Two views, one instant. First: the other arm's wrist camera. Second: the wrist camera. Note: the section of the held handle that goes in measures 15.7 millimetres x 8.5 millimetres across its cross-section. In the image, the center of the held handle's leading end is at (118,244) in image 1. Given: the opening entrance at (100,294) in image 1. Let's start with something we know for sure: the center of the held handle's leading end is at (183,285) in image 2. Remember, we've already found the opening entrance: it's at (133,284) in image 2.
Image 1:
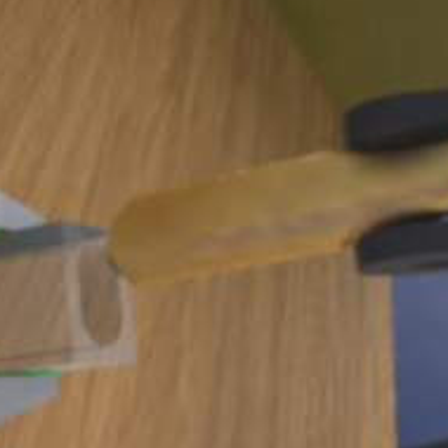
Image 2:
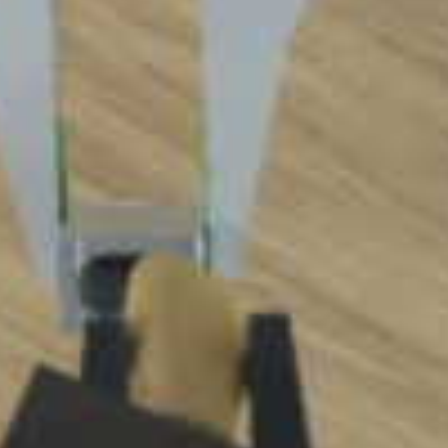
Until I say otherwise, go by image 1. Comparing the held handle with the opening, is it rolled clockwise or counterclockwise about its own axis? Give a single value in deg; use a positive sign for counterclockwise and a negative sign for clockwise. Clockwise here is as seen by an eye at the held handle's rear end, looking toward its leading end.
-26.1

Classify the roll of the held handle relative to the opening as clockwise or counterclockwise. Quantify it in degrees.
26.1° clockwise

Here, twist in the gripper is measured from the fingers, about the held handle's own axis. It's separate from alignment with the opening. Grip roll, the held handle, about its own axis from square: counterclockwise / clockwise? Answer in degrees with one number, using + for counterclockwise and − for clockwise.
-26.1
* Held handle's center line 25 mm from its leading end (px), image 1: (253,216)
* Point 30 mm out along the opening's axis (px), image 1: (263,267)
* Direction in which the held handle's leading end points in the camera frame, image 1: [-0.93, 0.12, 0.35]
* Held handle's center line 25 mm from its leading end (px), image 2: (185,320)
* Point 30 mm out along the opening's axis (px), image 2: (125,331)
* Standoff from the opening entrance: 0.5 cm
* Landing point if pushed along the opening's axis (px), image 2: (183,278)
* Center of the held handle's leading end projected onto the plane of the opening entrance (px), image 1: (93,248)

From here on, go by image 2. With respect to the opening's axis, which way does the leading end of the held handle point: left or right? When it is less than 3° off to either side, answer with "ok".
ok

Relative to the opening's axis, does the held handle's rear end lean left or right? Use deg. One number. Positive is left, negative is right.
-0.3
